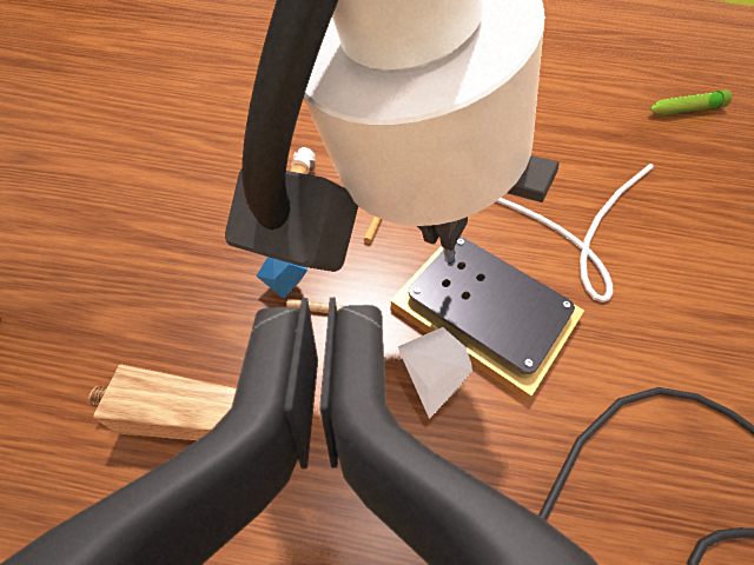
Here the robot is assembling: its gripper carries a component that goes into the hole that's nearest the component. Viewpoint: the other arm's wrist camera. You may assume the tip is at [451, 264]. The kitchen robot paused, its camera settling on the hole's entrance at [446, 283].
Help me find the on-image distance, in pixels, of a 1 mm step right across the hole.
1.7
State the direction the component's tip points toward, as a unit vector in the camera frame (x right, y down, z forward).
[0.22, 0.45, 0.86]
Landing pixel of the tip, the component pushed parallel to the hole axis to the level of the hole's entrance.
[446, 283]
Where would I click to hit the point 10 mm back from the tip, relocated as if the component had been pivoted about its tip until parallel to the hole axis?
[454, 253]
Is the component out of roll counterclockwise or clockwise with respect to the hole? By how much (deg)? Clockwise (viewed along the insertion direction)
Can't tell exactly from this view: probably between 35 degrees clockwise and 5 degrees counterclockwise. A closer look or another angle would help.
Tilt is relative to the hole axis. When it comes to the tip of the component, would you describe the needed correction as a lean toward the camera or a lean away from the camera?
Toward
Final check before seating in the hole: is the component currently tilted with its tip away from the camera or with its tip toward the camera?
It is tilted with its tip 10° away from the camera.
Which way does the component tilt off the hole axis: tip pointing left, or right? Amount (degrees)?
Right, 13 degrees
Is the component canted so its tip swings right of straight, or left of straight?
Right
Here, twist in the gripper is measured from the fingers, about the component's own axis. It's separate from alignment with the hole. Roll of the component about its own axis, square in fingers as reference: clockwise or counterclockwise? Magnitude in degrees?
Can't tell exactly from this view: somewhere between 37 degrees clockwise and 3 degrees counterclockwise. A closer look or another angle would help.
